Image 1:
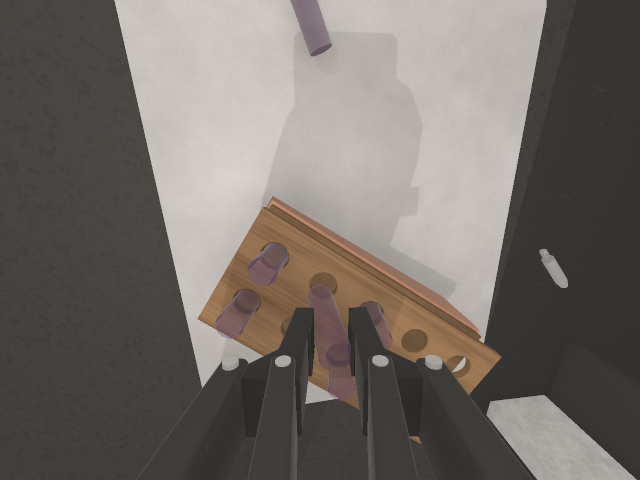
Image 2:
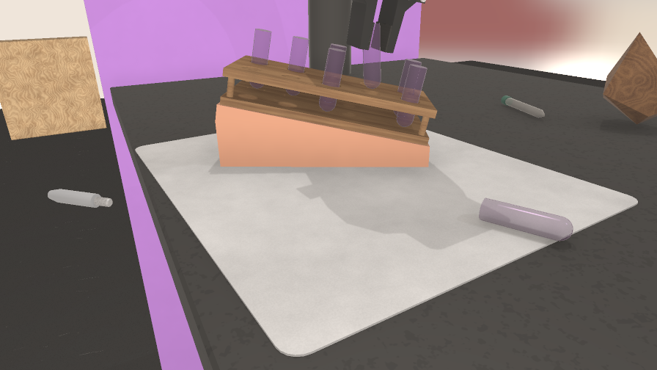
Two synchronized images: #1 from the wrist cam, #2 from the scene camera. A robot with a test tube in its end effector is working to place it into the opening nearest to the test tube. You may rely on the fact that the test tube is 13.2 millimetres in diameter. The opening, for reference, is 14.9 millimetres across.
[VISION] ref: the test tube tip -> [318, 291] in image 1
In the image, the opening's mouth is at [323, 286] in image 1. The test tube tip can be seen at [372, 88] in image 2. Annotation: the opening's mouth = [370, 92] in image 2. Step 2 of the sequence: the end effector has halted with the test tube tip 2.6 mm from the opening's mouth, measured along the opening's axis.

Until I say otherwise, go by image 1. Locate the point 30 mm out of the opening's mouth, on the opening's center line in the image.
[321, 311]
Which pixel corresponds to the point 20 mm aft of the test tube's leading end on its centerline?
[324, 314]
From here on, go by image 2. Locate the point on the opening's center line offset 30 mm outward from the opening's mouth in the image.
[379, 52]
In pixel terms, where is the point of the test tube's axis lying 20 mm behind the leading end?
[371, 61]
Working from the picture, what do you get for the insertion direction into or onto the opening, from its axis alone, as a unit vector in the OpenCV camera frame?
[-0.19, 0.90, 0.39]
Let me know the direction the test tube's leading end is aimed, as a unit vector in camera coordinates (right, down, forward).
[0.06, 0.94, 0.35]
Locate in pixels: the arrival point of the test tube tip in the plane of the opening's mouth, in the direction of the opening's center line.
[371, 91]
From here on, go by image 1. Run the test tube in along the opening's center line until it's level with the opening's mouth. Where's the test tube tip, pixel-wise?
[318, 289]
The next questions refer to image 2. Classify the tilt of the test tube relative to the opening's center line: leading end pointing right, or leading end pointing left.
right
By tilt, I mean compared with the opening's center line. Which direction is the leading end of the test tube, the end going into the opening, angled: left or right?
right
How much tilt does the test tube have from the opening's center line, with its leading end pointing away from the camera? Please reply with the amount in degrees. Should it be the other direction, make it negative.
-1
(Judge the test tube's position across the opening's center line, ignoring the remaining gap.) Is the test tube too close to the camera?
No.
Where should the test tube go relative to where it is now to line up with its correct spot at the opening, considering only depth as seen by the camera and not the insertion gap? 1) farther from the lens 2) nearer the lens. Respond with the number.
2
